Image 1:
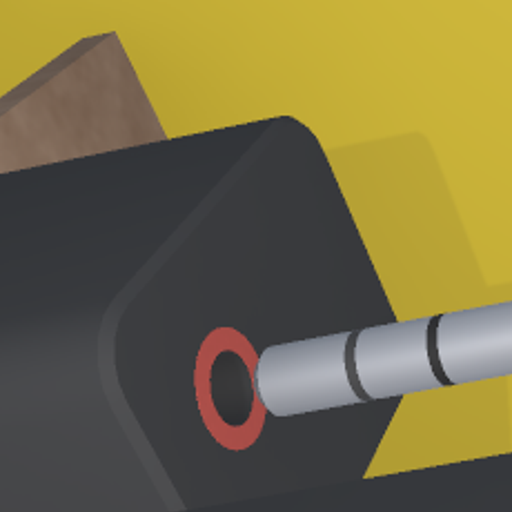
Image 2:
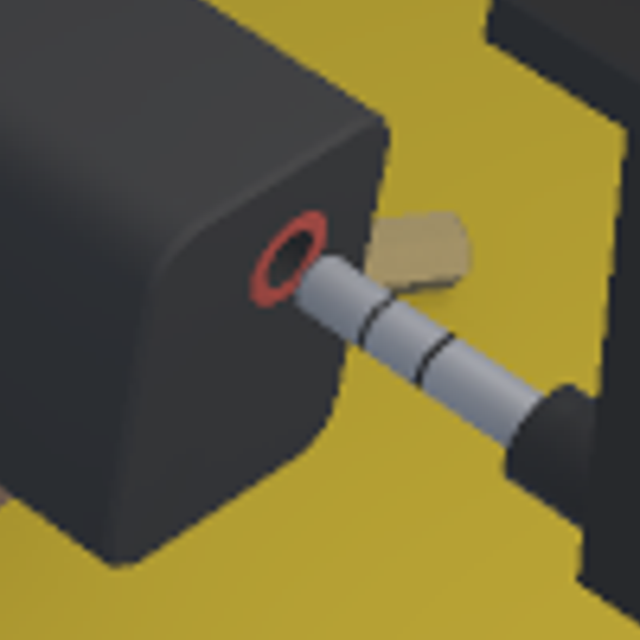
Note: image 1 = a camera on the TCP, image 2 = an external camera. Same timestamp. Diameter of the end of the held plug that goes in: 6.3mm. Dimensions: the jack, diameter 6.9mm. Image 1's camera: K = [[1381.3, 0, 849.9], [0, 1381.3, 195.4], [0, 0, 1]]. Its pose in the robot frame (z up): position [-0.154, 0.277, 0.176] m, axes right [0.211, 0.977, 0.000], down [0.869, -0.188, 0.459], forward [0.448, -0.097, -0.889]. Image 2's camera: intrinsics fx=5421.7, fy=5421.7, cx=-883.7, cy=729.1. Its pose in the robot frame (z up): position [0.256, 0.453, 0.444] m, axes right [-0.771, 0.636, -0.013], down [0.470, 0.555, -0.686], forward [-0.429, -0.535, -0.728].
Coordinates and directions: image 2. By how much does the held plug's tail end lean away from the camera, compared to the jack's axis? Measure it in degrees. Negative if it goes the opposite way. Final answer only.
0
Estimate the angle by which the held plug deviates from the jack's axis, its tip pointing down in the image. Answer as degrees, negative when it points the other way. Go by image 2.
0
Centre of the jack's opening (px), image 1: [231, 388]
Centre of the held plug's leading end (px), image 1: [267, 383]
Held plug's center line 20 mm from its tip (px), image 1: [479, 343]
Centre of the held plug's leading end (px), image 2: [311, 277]
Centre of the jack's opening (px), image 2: [289, 258]
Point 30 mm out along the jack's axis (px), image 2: [517, 413]
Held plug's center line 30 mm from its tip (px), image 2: [541, 432]
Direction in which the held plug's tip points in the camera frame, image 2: [-0.64, -0.56, 0.54]
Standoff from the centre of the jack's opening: 3 mm
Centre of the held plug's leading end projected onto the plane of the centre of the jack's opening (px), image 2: [287, 260]
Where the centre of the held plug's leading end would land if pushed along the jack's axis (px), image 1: [233, 389]
